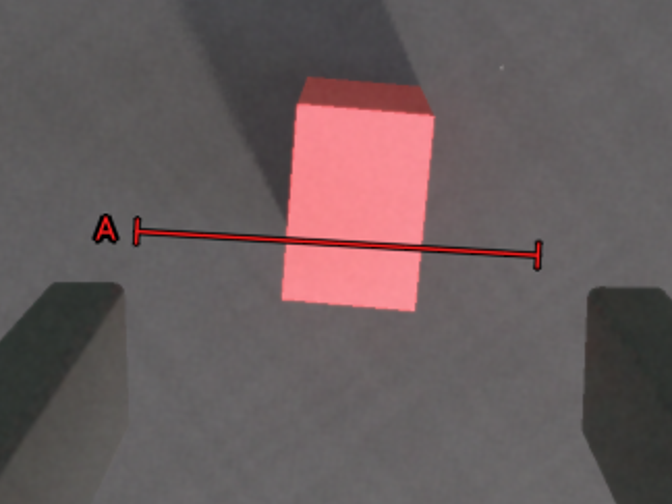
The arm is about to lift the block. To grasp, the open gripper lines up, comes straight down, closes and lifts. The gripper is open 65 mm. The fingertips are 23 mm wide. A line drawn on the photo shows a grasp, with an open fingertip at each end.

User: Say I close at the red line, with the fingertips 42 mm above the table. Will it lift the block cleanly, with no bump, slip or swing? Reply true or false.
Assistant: false
